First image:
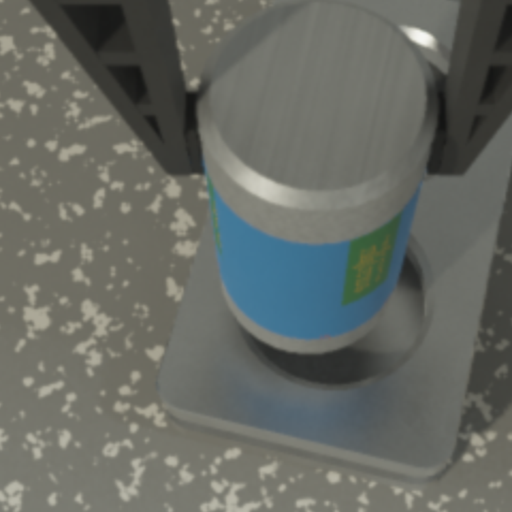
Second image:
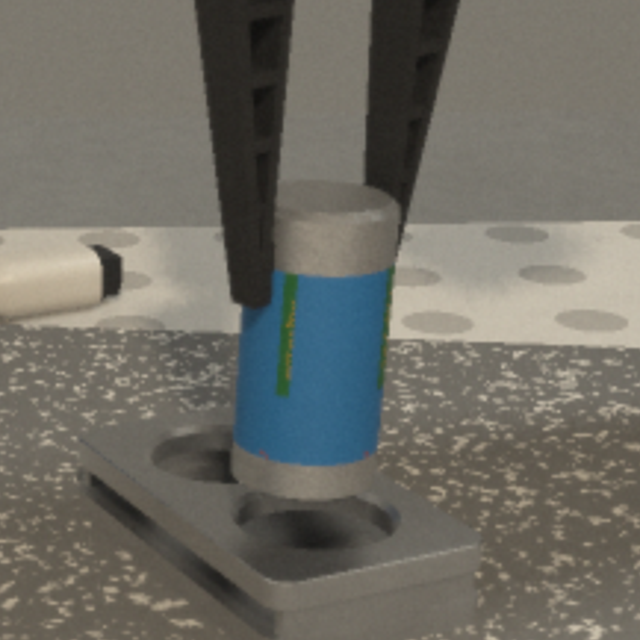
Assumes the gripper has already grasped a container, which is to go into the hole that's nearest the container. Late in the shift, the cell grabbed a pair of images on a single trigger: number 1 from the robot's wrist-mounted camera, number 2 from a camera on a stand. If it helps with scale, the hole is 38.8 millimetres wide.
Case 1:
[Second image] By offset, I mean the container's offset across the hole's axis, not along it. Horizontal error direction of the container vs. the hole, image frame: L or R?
L

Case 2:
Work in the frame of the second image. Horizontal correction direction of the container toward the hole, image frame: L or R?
R

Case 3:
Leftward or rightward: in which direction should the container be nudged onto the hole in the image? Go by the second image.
Rightward

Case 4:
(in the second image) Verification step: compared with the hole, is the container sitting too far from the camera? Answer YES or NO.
NO

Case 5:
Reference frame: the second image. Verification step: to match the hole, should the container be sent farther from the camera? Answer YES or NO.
YES
